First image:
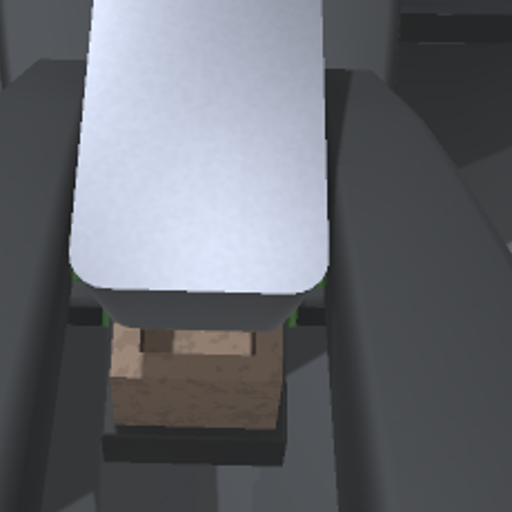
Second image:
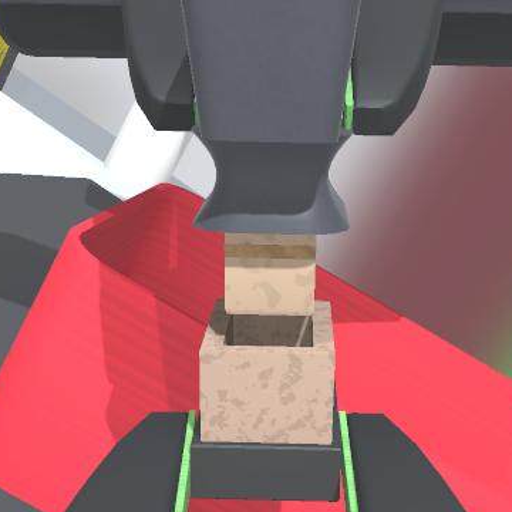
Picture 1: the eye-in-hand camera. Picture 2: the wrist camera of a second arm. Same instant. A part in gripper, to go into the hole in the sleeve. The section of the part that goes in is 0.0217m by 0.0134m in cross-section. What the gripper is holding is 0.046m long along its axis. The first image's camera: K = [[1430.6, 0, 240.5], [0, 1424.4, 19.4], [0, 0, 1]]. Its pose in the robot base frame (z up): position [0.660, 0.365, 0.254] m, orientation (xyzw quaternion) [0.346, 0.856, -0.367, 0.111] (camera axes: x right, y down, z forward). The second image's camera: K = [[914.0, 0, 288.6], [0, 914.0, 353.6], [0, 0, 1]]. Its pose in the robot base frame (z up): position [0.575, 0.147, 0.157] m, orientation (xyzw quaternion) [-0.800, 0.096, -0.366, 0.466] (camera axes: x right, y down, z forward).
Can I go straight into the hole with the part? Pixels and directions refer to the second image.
Yes. It's lined up and straight, so push it straight in.
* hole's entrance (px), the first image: (200, 270)
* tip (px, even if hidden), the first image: (199, 251)
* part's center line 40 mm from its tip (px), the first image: (206, 57)
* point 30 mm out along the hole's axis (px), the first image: (205, 139)
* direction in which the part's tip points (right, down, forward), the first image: [-0.04, 0.61, 0.79]
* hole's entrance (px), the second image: (270, 324)
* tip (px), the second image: (271, 296)
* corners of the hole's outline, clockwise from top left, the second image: (233, 304), (312, 306), (313, 347), (222, 345)
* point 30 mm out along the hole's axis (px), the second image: (273, 137)
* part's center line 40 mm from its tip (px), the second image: (275, 34)
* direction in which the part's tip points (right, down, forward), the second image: [-0.02, 0.94, 0.34]
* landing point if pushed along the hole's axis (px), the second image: (271, 324)
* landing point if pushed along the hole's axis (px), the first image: (199, 270)
